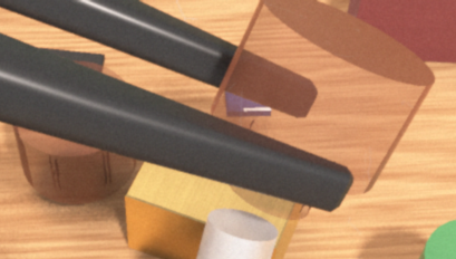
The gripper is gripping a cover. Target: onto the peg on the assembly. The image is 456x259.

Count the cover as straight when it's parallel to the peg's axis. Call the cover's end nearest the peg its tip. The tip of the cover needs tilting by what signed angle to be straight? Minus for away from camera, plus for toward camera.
+4°
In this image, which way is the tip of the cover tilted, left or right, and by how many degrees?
Left, 10 degrees
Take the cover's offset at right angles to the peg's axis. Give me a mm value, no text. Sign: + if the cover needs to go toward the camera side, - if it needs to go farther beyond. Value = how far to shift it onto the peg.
3
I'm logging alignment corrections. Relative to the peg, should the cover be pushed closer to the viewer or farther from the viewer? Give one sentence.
It should be pushed closer to the viewer.
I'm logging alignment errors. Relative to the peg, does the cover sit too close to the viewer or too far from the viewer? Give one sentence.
It sits too far from the viewer.
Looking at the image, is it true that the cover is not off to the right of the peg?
No
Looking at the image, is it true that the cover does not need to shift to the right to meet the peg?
Yes
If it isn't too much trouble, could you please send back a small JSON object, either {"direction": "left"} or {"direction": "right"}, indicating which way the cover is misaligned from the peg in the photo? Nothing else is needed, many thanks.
{"direction": "right"}
